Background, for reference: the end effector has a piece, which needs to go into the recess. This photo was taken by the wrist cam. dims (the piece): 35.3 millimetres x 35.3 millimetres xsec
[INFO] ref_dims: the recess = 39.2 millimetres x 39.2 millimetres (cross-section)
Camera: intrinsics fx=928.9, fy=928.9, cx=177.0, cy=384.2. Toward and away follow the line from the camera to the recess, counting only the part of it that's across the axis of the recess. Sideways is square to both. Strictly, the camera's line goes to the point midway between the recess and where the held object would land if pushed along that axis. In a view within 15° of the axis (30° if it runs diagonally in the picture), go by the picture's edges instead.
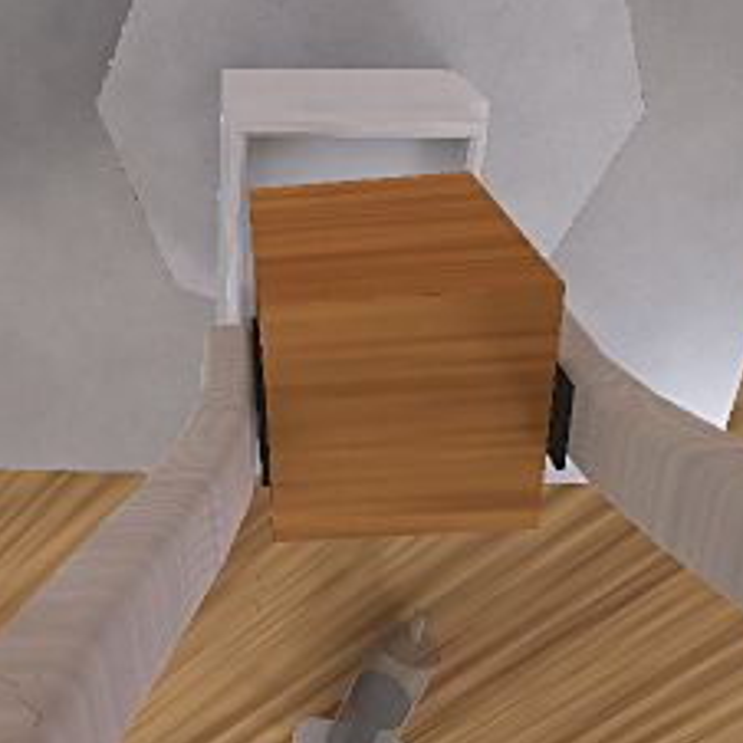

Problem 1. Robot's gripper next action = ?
Twist the piece 5.5° clockwise, as seen from its tail end. Then slide it straight in.
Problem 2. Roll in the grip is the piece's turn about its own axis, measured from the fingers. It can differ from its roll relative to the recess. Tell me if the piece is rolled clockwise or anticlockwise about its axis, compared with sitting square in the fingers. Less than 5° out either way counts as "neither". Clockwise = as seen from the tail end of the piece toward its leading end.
neither
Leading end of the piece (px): [358, 281]
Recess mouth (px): [349, 244]
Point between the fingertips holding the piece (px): [380, 344]
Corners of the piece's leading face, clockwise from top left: [248, 188], [469, 170], [459, 366], [260, 379]
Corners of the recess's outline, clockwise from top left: [247, 137], [471, 140], [440, 340], [240, 336]
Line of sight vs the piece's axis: 24.0°
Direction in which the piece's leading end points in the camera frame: [0.04, -0.48, 0.87]
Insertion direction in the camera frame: [0.04, -0.48, 0.87]
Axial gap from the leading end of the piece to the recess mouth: 18 mm
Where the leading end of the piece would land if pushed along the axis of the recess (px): [346, 244]
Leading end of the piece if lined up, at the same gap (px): [361, 280]
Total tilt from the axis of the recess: 0.3°
